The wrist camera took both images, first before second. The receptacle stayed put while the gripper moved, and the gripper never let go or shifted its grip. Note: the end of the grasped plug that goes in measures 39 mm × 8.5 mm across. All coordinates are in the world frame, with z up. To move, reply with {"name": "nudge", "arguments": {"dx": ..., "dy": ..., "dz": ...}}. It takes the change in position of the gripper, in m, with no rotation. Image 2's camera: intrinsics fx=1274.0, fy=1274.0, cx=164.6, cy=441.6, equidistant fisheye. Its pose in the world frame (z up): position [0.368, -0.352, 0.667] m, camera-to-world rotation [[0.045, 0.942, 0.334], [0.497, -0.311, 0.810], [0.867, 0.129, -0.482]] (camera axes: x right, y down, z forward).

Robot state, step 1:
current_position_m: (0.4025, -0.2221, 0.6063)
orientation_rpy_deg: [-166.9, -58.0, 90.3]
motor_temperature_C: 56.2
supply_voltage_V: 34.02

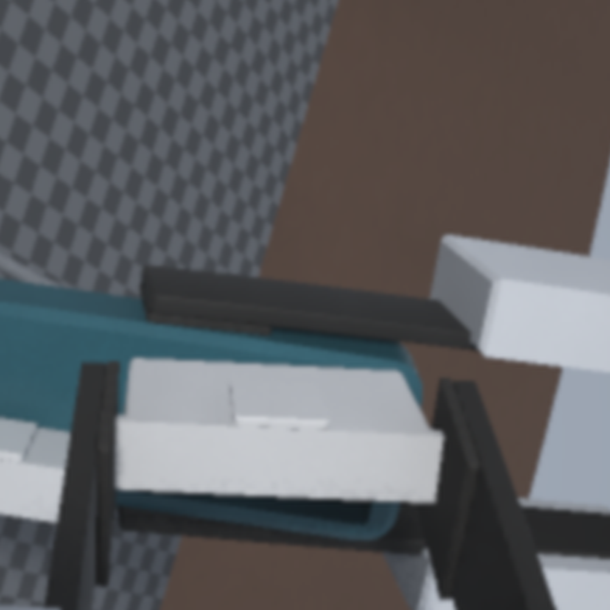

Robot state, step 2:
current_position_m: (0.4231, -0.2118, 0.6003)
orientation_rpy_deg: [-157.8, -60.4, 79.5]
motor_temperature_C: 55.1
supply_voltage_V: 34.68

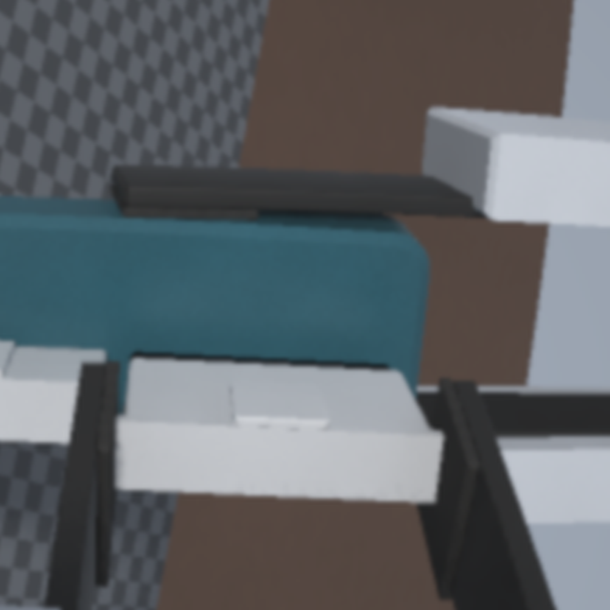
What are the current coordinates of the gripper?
(0.4231, -0.2118, 0.6003)
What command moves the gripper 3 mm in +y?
{"name": "nudge", "arguments": {"dx": 0.0000, "dy": 0.0030, "dz": 0.0000}}
